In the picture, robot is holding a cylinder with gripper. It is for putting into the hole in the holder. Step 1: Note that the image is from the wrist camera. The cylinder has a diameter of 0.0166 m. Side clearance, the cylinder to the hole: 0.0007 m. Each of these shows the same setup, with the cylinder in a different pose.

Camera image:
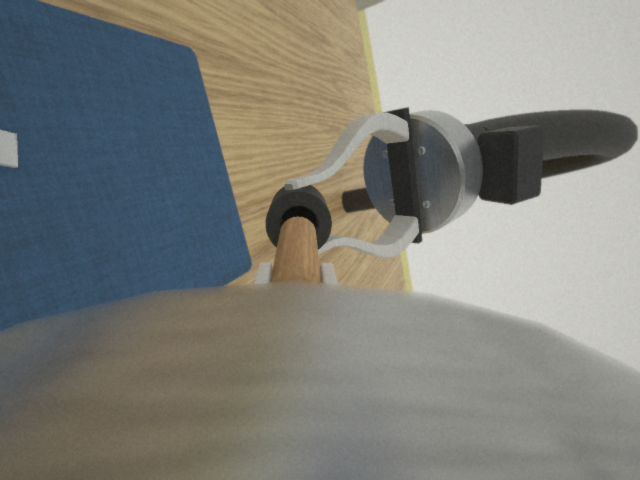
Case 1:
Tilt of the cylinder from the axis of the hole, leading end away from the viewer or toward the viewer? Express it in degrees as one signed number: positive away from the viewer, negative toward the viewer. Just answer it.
-2
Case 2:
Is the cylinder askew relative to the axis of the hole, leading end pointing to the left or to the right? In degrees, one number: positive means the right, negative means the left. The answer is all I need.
1
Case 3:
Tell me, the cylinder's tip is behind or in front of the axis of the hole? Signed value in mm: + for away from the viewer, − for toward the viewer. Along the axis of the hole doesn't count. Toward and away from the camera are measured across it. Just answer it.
2.4

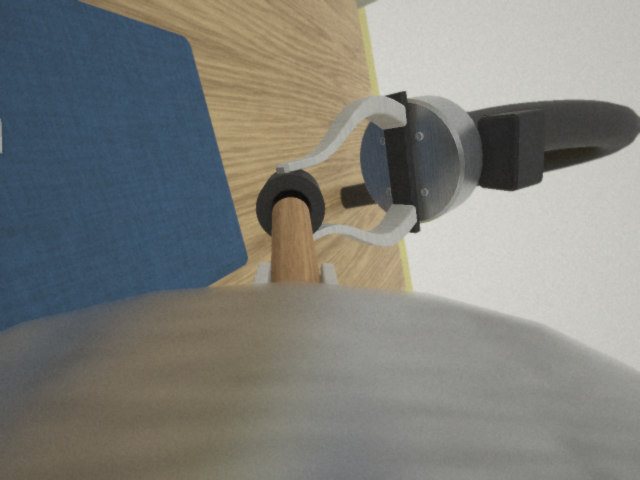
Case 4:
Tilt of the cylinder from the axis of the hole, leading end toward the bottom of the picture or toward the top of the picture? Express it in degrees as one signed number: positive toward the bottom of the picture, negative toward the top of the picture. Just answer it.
-16
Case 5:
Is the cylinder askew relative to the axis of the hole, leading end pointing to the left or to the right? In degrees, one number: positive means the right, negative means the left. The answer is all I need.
-3
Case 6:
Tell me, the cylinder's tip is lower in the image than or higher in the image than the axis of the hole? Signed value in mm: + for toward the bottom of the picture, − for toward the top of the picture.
0.4

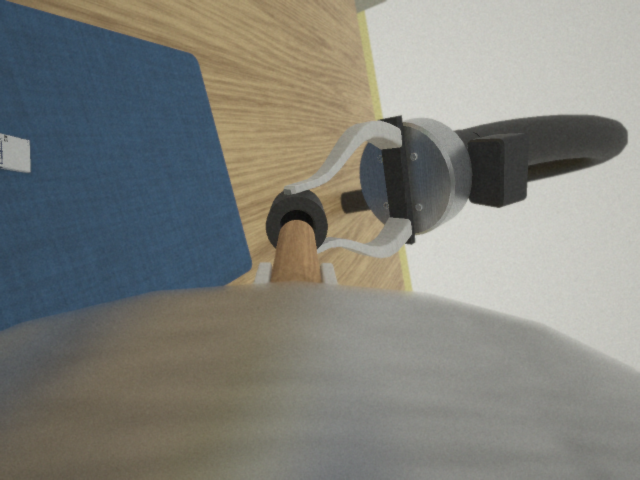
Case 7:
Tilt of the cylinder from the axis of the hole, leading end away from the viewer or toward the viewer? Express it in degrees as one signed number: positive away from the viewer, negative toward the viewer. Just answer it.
0
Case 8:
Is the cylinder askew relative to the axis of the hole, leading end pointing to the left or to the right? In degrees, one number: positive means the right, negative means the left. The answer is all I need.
0
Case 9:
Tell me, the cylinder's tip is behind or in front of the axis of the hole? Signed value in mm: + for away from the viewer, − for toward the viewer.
0.0

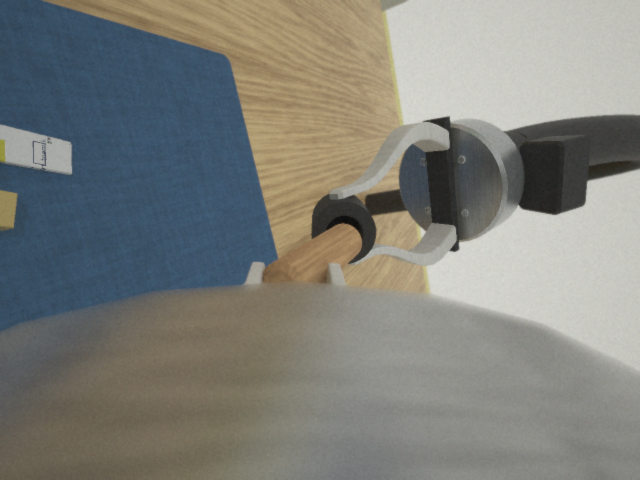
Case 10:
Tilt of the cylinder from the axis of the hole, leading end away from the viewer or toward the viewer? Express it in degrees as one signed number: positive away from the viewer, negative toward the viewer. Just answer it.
8
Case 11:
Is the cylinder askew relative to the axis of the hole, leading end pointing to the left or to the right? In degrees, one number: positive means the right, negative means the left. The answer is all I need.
23
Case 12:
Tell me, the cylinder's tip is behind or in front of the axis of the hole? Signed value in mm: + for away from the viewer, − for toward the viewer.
0.0

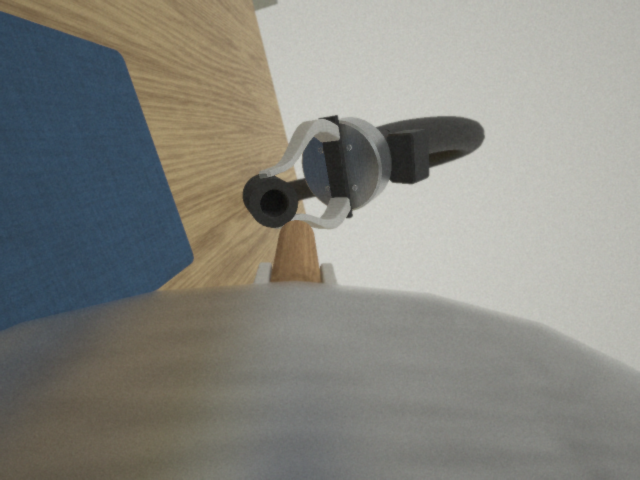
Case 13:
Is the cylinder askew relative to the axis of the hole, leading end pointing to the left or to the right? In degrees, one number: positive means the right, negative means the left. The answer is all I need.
16
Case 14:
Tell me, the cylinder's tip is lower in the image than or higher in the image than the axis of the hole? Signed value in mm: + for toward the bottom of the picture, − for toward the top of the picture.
2.8

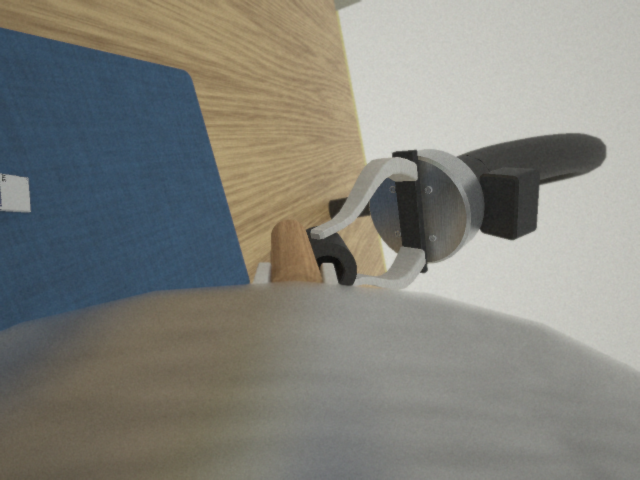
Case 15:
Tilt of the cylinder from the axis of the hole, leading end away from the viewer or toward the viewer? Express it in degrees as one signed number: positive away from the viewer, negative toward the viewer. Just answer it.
0
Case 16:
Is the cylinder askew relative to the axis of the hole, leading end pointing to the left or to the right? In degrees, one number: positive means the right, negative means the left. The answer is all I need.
0
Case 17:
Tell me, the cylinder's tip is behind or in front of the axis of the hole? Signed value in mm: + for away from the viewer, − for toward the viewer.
-26.2

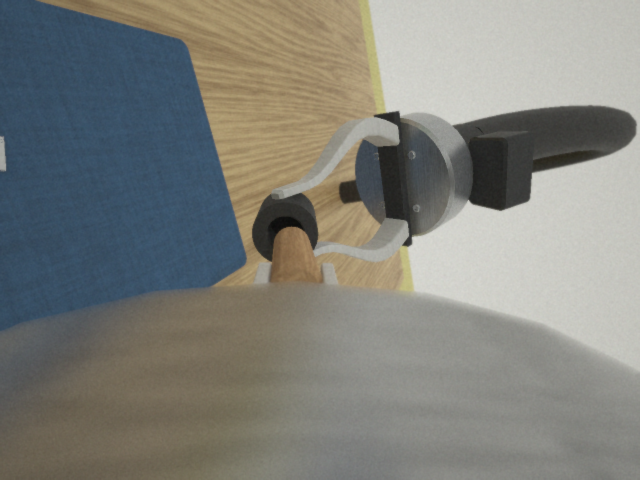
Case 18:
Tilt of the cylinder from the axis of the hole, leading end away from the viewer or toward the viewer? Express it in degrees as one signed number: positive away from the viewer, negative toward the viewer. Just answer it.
7
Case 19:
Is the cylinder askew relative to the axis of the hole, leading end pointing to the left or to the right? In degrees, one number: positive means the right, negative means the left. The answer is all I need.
-2
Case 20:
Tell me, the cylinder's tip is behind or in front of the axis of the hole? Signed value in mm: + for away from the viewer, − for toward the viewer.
2.2

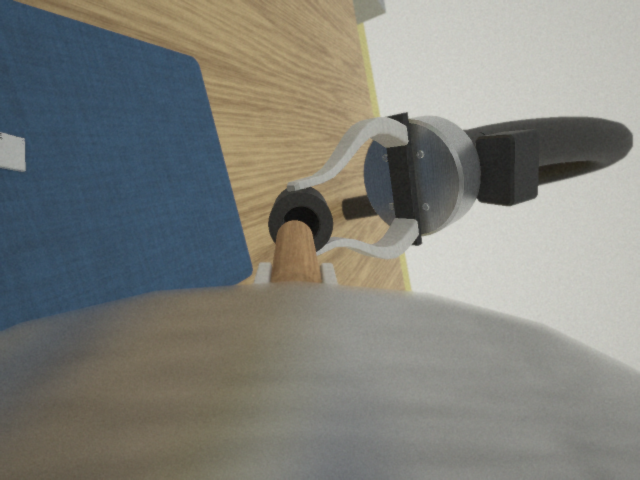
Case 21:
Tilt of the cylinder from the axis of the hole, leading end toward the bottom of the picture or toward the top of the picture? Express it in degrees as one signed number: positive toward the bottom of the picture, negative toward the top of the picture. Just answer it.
-1
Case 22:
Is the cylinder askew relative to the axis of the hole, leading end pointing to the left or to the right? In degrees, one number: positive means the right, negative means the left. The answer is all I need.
-1
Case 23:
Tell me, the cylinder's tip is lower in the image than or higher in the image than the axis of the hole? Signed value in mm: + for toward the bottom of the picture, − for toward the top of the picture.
3.6
